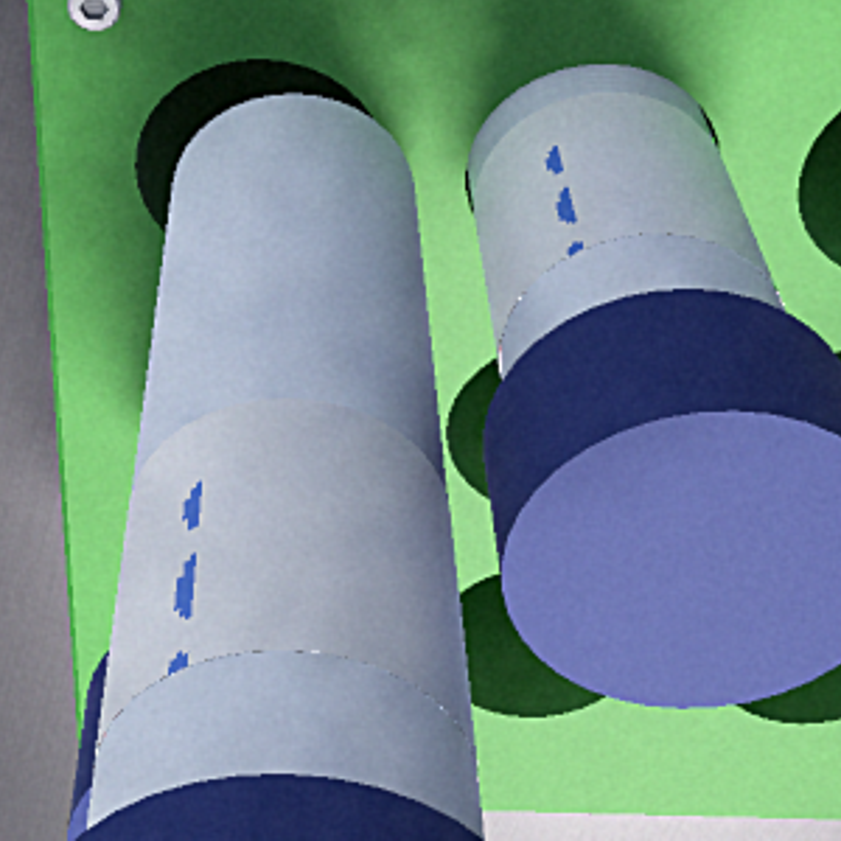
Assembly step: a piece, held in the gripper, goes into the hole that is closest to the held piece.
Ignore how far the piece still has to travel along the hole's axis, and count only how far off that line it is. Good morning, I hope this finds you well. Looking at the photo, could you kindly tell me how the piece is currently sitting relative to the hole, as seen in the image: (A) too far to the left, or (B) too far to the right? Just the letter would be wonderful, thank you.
B
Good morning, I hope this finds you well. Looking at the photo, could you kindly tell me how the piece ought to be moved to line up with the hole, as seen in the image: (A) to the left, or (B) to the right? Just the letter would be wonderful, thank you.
A
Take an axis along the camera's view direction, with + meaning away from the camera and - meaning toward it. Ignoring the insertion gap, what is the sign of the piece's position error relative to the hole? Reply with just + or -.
+
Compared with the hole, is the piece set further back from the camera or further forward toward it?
Further back
